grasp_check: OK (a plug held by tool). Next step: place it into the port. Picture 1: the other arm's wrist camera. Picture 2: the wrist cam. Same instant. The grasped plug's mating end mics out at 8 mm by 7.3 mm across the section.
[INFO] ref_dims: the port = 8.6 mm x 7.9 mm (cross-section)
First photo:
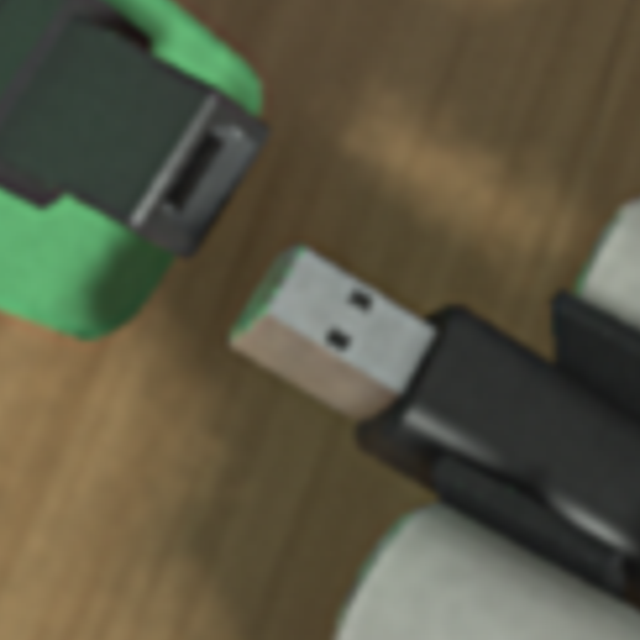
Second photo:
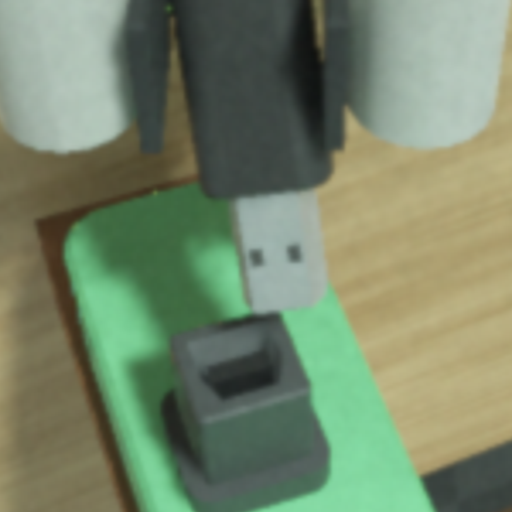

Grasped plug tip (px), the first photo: (267,288)
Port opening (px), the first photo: (206,178)
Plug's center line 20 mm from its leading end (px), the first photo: (488,424)
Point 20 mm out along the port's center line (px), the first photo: (431,298)
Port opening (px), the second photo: (239,361)
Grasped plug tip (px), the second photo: (285,297)
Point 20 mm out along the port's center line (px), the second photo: (229,236)
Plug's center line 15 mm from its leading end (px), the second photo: (264,149)
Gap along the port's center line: 9 mm
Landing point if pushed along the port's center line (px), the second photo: (287,349)
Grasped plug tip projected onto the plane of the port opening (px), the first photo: (169,235)

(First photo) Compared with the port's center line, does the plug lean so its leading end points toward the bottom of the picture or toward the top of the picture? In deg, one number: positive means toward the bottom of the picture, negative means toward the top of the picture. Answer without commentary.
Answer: -4

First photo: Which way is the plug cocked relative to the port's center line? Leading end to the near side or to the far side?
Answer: Near side

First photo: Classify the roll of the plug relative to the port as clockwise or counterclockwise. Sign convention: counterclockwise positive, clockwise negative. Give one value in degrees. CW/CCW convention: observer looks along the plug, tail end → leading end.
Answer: -19

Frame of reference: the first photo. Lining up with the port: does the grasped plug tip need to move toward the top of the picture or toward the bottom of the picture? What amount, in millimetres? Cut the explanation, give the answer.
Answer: 5 mm up
